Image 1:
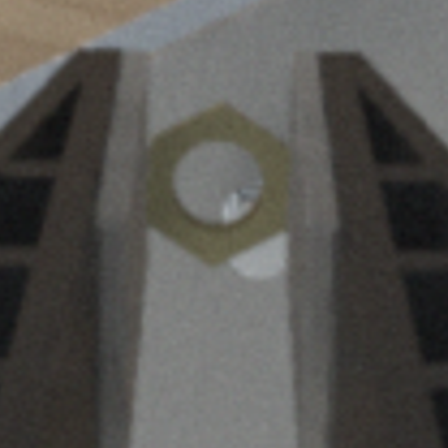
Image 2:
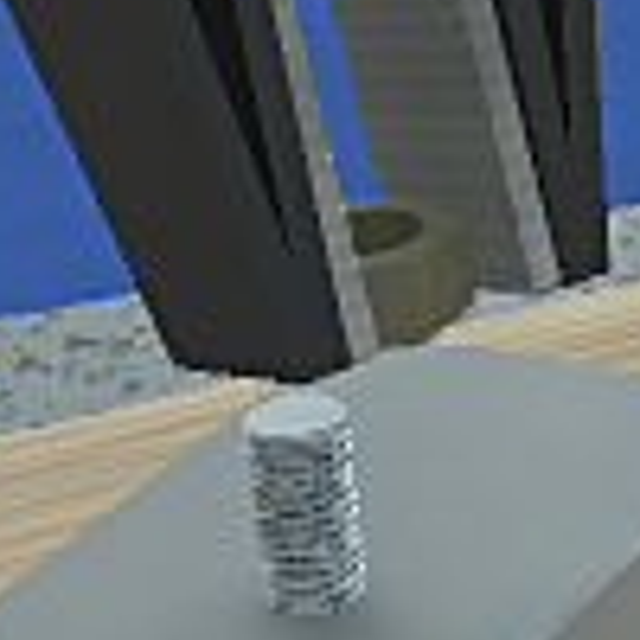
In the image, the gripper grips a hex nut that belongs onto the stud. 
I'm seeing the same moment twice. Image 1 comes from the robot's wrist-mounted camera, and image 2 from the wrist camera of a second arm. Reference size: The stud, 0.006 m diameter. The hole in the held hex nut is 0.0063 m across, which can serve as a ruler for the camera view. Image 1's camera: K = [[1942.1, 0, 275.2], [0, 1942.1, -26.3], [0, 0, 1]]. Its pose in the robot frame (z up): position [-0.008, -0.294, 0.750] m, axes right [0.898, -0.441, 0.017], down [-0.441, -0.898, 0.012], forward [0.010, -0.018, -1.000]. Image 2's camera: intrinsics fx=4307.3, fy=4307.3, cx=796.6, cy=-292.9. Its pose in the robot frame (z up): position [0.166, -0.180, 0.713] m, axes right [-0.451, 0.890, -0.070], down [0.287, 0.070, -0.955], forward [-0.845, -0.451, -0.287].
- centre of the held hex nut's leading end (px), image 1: (218,178)
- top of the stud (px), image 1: (261,238)
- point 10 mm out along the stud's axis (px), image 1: (262,260)
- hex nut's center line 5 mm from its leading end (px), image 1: (217,187)
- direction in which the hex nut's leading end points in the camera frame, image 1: [-0.03, -0.01, 1.00]
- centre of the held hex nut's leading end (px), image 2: (377,315)
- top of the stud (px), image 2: (294,414)
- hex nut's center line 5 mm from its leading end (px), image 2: (368,233)
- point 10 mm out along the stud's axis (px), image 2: (275,252)
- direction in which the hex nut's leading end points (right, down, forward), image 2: [0.08, 0.95, 0.29]
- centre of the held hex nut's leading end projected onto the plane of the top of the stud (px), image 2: (389,426)
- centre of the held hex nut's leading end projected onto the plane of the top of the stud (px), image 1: (219,167)
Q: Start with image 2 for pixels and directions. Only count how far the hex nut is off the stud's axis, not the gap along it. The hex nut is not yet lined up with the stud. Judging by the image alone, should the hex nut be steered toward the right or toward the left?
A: Toward the left
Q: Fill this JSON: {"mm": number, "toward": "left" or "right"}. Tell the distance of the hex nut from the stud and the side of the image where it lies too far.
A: {"mm": 5.3, "toward": "right"}
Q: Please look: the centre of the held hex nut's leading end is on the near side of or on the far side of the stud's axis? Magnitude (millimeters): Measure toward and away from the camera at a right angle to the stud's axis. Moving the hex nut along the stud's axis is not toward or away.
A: 3.2 mm to the near side
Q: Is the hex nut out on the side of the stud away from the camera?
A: No
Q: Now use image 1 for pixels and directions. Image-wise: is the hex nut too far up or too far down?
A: Too far up
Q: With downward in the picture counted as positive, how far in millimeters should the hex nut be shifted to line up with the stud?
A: +5.3 mm
